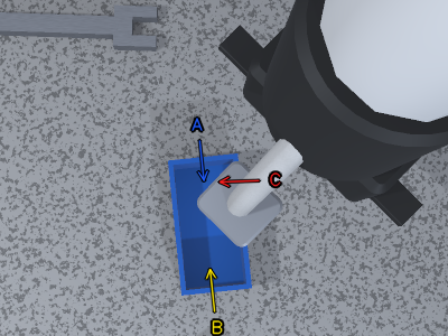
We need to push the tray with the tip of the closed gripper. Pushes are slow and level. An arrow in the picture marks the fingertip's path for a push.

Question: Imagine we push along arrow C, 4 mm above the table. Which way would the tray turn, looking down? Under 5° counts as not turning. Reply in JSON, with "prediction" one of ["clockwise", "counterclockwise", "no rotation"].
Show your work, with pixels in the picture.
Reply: The push goes from [259, 180] to [219, 182].
In the picture, it goes mostly left.
The center of mass is at [209, 225].
The push's line passes above the center of mass.
Pushing left, above the center of mass, turns it counterclockwise.
Answer: {"prediction": "counterclockwise"}
